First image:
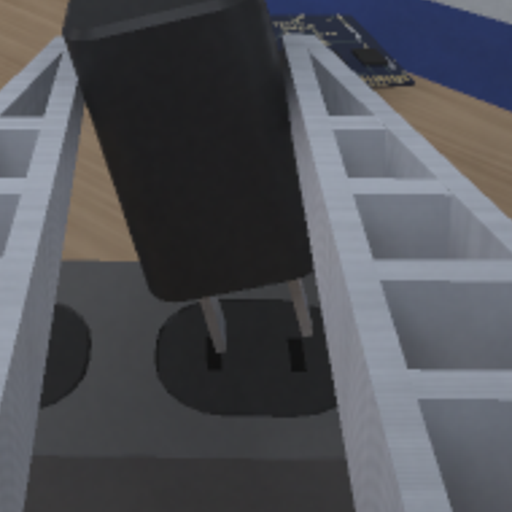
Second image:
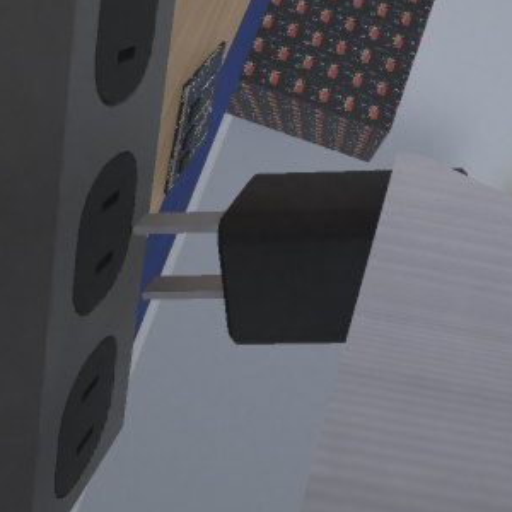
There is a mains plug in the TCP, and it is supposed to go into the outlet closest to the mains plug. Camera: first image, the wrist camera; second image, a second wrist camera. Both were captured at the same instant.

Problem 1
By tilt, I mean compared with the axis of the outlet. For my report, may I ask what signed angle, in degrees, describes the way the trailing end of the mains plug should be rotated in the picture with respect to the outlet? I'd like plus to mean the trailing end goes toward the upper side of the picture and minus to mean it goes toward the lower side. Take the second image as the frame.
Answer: -12.1°

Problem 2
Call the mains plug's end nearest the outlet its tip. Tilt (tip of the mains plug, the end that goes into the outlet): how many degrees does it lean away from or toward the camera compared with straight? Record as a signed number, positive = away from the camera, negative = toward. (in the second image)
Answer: 7.4°

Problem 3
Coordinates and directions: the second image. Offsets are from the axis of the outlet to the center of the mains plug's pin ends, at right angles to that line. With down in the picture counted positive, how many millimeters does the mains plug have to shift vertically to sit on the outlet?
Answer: -3.0 mm

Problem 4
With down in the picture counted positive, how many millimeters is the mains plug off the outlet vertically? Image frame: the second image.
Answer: 3.0 mm

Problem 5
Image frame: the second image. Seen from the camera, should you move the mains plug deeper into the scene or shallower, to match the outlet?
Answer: Deeper
